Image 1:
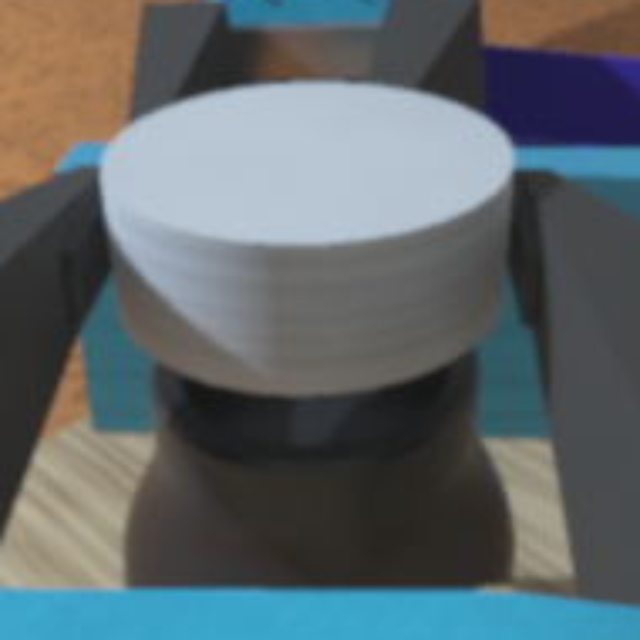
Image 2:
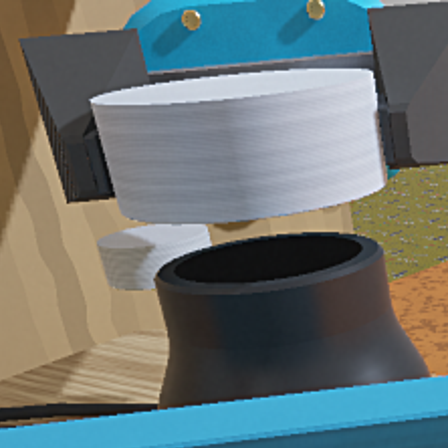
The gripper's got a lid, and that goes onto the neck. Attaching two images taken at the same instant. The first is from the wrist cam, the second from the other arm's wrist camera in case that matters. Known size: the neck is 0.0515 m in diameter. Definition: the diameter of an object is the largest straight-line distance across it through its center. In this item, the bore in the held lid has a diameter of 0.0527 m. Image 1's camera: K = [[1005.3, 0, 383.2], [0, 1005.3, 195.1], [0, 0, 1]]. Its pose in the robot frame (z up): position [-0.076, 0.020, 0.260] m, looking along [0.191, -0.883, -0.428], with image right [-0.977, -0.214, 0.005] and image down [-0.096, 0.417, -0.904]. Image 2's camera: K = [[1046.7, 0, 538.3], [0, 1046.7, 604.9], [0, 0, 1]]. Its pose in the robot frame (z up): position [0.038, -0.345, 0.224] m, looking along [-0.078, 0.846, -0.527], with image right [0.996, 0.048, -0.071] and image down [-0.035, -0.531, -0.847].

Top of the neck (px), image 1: [315, 357]
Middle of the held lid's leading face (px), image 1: [313, 281]
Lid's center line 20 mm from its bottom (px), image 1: [310, 159]
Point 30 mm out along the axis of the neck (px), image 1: [310, 183]
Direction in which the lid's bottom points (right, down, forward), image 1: [0.00, 0.90, 0.43]
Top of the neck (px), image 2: [269, 257]
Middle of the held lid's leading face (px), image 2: [256, 194]
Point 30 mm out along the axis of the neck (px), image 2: [240, 112]
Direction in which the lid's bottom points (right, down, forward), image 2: [0.07, 0.85, 0.53]
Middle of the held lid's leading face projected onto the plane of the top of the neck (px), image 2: [269, 258]
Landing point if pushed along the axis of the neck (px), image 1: [315, 356]
